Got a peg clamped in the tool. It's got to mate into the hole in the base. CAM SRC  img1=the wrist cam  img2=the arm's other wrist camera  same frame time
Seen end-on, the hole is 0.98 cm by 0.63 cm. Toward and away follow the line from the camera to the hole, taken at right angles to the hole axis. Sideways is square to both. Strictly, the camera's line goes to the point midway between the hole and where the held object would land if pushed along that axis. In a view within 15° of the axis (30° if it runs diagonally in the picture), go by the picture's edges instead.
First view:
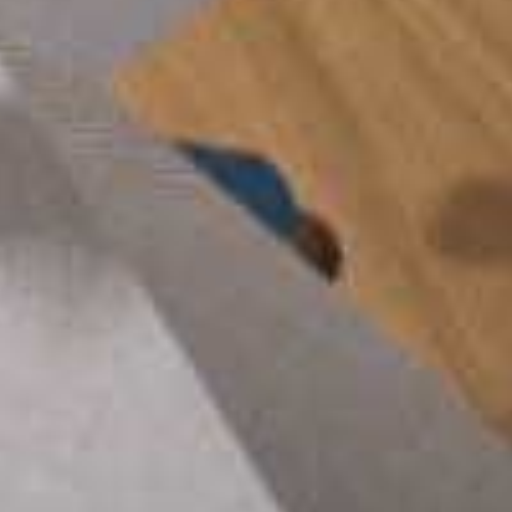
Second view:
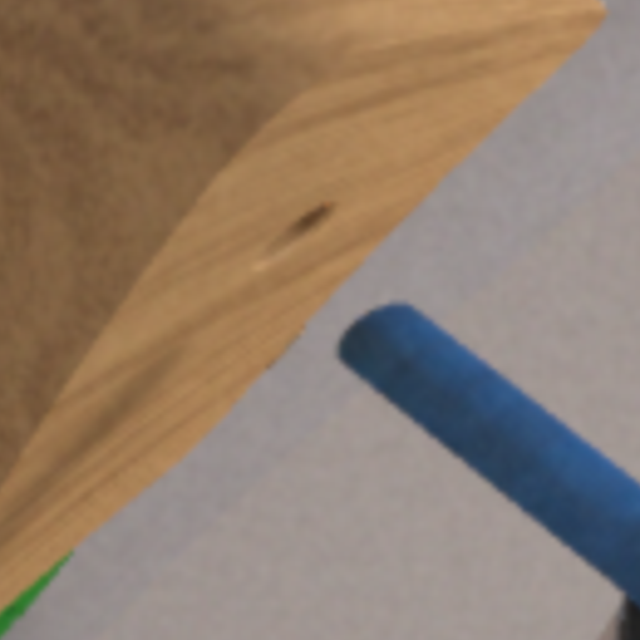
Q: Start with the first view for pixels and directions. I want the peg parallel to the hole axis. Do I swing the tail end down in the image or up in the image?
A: Up
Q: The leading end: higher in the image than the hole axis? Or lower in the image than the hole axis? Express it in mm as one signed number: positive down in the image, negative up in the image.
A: -0.7
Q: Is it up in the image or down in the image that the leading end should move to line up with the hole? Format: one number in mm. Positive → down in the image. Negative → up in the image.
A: 0.7
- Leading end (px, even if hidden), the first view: (264, 195)
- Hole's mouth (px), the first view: (306, 249)
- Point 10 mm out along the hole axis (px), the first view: (256, 199)
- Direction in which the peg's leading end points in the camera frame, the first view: [0.77, 0.06, 0.63]
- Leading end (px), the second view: (373, 330)
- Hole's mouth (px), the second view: (296, 235)
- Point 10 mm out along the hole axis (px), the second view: (382, 328)
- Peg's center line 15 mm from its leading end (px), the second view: (516, 444)
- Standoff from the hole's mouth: 9.7 mm
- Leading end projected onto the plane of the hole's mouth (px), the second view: (290, 241)
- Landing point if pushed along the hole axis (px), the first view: (312, 244)
